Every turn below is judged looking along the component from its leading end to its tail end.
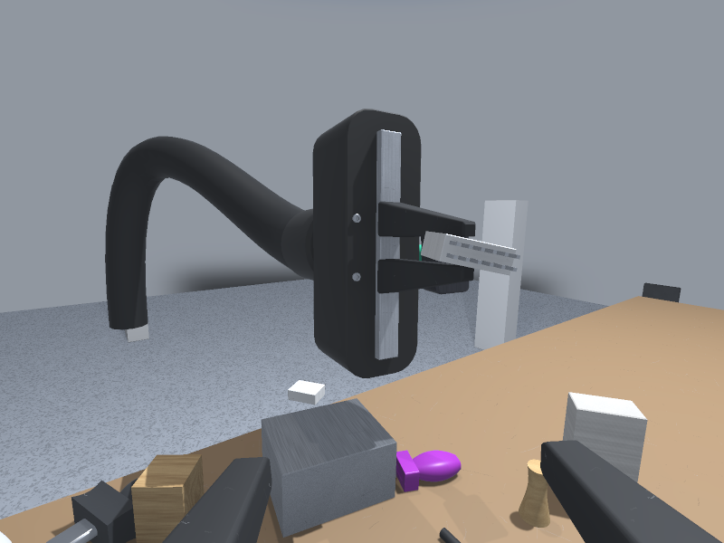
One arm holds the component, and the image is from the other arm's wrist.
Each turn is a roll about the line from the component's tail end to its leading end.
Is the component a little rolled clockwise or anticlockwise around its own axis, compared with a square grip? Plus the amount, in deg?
Clockwise, 11°
